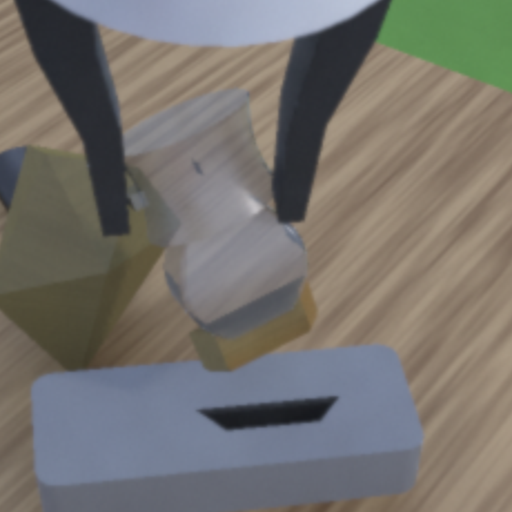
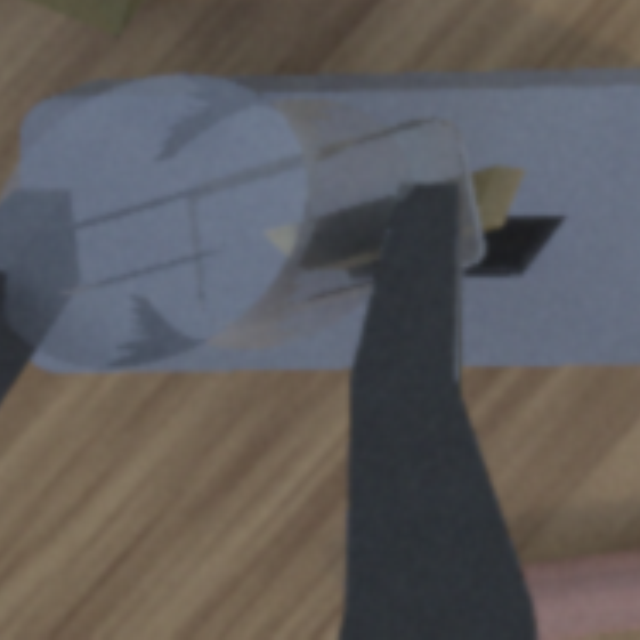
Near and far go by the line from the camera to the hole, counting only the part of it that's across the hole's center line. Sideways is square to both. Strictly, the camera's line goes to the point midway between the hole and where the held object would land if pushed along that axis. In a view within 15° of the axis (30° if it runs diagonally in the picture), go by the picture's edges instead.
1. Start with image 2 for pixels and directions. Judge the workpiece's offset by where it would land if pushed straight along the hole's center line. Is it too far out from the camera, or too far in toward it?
Too far in toward the camera, 6.4 mm.

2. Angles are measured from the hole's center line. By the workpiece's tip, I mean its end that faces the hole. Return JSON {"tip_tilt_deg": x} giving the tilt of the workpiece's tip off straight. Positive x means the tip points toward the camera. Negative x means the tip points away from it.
{"tip_tilt_deg": -7.5}

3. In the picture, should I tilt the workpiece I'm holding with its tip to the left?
Yes

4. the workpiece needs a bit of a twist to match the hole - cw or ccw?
cw

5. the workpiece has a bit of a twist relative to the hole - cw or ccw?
ccw

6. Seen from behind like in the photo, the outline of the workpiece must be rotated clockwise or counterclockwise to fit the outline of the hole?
clockwise

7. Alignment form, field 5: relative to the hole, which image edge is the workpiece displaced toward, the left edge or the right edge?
Left edge

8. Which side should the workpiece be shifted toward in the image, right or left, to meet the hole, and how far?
Right, 2.9 mm
